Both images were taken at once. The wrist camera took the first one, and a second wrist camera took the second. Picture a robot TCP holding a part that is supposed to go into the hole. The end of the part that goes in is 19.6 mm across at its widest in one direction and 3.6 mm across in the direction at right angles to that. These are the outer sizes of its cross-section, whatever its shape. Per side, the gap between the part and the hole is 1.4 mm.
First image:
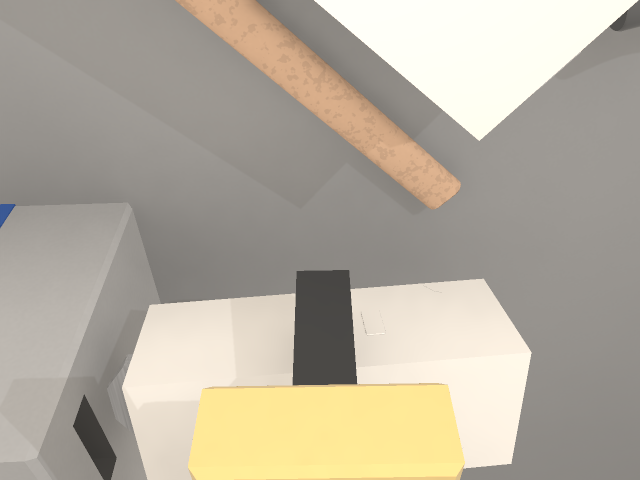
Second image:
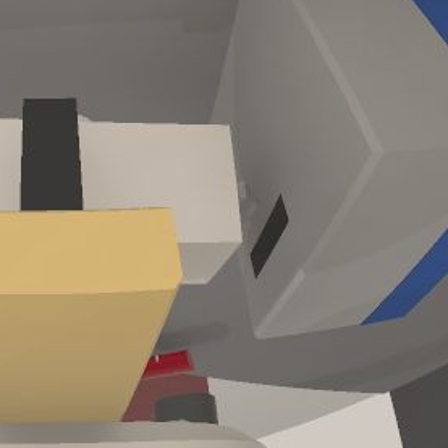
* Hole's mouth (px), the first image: [96, 443]
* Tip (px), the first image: [112, 401]
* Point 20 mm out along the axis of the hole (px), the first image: [204, 439]
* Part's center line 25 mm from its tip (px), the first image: [240, 390]
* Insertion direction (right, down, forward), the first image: [-1.00, 0.03, -0.01]
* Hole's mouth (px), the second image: [267, 239]
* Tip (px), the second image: [253, 209]
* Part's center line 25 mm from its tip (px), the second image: [134, 209]
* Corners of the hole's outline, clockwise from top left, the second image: [280, 193], [289, 220], [255, 279], [249, 254]
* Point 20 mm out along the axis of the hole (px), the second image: [170, 245]
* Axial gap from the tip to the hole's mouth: 1.0 mm
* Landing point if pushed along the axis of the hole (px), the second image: [257, 209]
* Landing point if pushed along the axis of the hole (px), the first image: [107, 401]
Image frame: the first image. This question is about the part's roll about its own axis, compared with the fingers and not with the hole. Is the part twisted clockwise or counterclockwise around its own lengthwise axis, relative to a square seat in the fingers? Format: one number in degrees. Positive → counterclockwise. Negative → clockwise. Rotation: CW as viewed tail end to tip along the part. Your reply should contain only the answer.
-12
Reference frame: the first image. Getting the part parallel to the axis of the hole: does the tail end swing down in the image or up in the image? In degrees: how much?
3° down
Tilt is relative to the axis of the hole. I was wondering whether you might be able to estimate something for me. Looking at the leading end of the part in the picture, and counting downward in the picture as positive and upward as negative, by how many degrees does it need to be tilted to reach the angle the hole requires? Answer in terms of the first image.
-3°
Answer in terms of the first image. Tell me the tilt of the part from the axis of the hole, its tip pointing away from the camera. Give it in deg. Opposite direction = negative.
-2
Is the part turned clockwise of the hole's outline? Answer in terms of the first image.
Yes.
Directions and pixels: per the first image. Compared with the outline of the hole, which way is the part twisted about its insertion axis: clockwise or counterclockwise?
It's twisted clockwise.
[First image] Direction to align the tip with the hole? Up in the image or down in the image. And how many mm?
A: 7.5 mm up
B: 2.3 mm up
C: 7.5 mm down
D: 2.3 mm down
C
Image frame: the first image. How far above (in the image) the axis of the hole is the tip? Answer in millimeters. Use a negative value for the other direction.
7.5
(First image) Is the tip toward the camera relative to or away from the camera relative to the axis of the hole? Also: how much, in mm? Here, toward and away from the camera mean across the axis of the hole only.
3.5 mm away
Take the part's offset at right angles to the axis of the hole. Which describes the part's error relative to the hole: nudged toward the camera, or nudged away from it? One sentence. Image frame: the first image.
It's nudged away from the camera.
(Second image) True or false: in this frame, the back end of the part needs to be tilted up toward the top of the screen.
False
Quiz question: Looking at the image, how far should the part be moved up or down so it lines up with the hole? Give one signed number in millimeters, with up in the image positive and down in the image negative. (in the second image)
-6.4 mm
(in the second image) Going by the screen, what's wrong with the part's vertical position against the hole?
It's high
